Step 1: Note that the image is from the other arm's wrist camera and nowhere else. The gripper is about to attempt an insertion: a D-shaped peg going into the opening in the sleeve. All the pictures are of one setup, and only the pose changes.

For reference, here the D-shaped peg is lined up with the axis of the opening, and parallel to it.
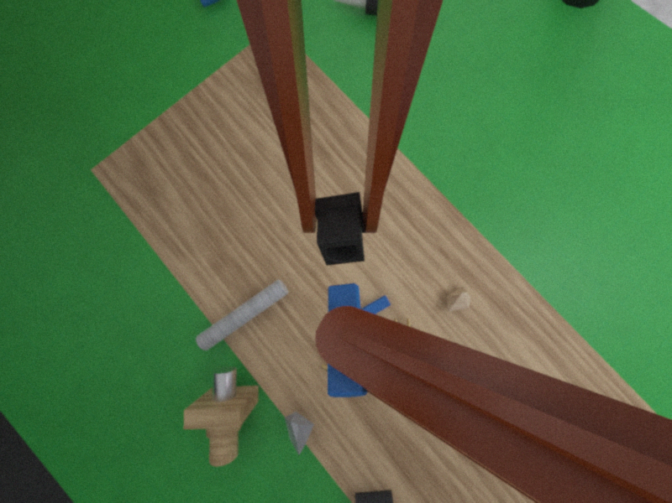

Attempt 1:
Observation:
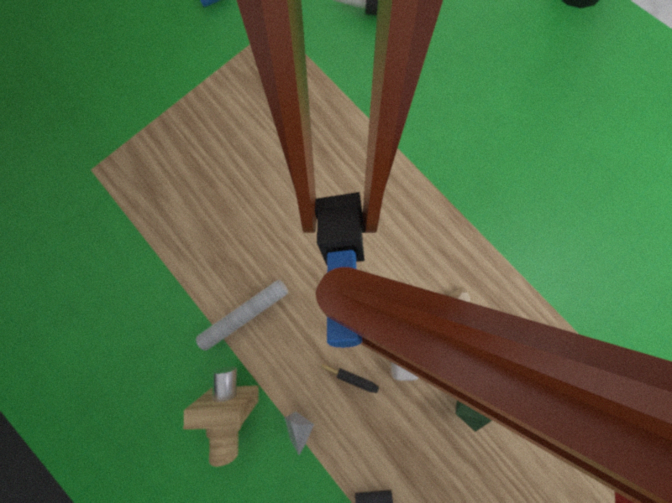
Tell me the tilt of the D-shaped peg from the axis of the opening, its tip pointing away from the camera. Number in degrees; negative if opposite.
0

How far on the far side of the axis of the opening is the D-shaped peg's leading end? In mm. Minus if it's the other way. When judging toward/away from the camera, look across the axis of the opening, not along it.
0

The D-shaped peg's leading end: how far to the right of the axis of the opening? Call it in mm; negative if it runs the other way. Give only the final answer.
0

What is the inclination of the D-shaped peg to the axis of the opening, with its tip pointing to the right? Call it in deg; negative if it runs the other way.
0

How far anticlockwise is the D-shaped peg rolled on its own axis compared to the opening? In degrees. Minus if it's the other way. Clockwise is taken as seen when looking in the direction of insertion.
0

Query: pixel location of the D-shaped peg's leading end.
(341, 254)

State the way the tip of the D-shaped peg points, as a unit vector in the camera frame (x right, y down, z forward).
[-0.03, -0.82, 0.57]

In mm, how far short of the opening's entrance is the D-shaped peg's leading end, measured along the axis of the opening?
1 mm

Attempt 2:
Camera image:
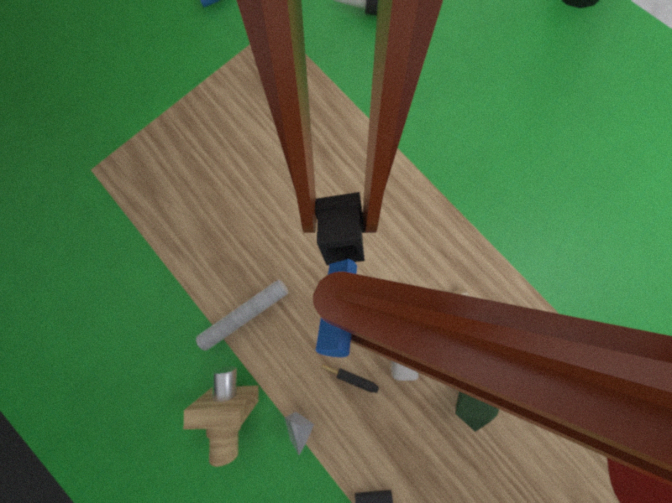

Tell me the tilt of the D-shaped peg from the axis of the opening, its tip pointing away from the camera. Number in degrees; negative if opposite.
-1

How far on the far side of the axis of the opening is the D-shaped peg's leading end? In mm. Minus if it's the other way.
+4

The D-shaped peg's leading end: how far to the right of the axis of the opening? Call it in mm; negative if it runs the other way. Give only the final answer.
0

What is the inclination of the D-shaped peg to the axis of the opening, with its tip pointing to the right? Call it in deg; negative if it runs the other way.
+8

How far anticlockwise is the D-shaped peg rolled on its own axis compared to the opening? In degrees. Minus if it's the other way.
+26

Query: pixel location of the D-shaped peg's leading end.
(343, 264)

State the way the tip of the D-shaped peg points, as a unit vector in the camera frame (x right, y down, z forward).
[0.12, -0.83, 0.55]

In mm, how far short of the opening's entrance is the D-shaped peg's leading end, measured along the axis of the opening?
3 mm

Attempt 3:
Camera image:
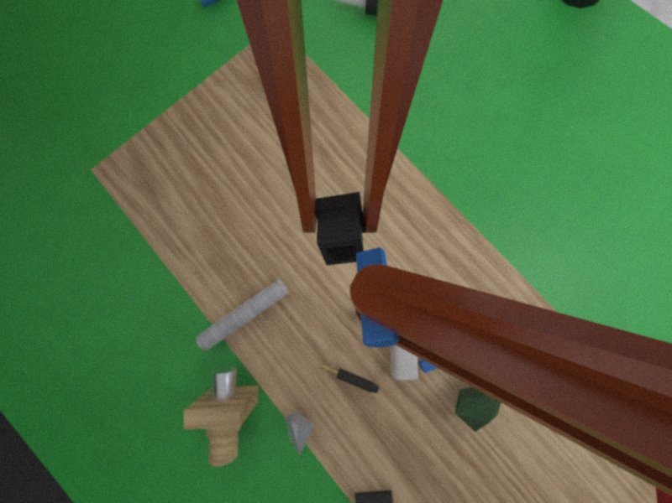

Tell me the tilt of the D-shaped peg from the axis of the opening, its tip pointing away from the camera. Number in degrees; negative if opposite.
0

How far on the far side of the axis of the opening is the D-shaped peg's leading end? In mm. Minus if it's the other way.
0

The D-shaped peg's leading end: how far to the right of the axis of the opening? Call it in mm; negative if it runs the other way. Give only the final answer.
+12

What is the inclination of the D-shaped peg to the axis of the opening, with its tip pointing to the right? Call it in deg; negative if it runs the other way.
0

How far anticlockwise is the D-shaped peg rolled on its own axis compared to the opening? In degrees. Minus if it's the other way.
+11

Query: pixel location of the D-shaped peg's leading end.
(370, 253)

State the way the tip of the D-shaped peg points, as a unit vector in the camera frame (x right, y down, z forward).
[-0.03, -0.82, 0.58]

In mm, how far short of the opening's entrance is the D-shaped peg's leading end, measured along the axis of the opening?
2 mm

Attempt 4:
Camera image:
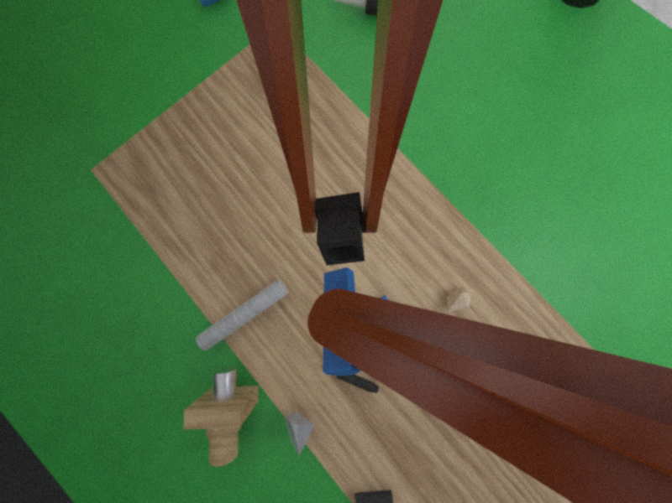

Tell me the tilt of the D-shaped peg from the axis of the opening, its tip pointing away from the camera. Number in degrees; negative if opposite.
0

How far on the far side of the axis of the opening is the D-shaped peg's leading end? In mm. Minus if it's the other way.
0

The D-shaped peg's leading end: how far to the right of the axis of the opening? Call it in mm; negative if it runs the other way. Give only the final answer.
-2

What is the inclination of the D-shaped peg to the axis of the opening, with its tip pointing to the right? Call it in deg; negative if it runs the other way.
0

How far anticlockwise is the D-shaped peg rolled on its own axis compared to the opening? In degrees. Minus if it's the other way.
+15

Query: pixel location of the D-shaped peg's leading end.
(338, 273)

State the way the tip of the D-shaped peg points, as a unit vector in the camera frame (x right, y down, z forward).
[-0.03, -0.82, 0.57]

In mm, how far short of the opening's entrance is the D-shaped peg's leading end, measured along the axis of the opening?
10 mm

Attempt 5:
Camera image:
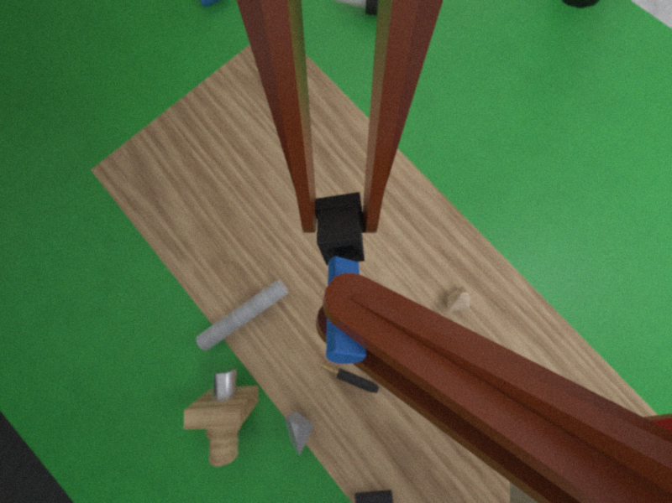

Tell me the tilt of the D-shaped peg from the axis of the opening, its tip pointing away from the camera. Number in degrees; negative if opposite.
+6

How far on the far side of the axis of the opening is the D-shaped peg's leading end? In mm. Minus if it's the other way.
-3

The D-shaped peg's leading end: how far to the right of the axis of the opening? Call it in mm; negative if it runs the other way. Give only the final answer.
0

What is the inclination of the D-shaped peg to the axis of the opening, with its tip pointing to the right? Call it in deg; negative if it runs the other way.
+1

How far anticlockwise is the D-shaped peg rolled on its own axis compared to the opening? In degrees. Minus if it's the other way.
-34

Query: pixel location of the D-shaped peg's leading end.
(343, 263)

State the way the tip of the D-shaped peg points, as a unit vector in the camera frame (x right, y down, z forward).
[-0.01, -0.75, 0.66]

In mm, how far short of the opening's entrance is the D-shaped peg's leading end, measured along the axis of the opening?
7 mm

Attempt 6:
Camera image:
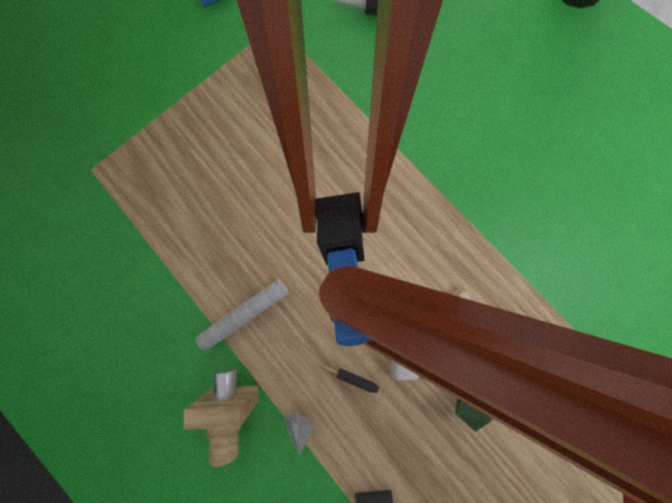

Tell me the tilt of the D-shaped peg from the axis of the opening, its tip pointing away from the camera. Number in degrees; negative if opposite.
+3

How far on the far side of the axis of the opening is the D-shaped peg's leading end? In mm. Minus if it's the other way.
0

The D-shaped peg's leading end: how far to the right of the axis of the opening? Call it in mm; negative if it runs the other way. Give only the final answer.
0

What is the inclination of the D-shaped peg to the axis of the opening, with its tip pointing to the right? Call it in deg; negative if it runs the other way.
-5

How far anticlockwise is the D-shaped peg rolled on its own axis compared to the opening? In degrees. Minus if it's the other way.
0

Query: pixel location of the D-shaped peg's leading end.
(341, 254)

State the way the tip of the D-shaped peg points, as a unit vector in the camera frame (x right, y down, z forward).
[-0.12, -0.78, 0.61]

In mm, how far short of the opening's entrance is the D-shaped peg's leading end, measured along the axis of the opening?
1 mm

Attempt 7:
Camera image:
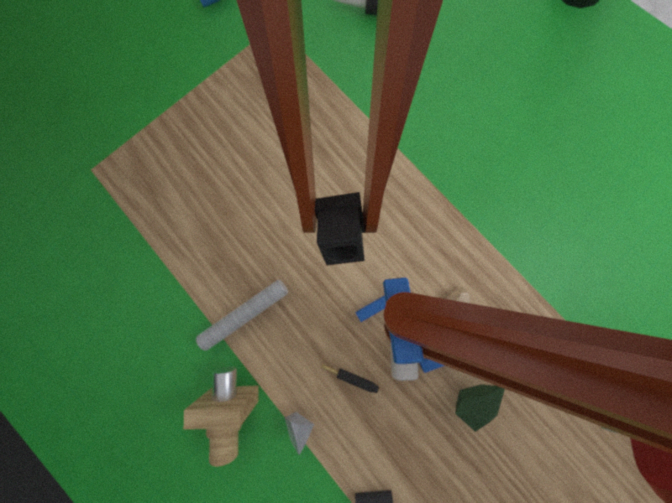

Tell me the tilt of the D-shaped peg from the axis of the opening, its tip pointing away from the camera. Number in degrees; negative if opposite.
-4

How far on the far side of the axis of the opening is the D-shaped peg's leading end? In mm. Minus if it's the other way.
+23

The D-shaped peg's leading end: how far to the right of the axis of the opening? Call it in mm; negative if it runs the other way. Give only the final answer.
+22

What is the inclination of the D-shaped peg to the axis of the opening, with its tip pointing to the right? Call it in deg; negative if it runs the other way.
0

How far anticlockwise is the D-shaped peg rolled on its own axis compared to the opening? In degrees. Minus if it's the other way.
-1

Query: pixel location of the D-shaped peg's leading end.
(395, 280)

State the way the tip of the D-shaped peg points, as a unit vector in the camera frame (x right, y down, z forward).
[-0.04, -0.86, 0.52]

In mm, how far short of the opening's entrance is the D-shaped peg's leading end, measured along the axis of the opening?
3 mm
